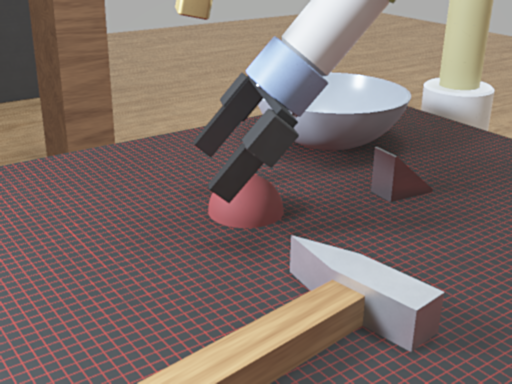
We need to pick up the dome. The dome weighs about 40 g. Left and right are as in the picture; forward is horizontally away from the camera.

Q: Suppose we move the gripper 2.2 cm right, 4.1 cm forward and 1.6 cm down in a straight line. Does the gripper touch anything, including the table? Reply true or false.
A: true
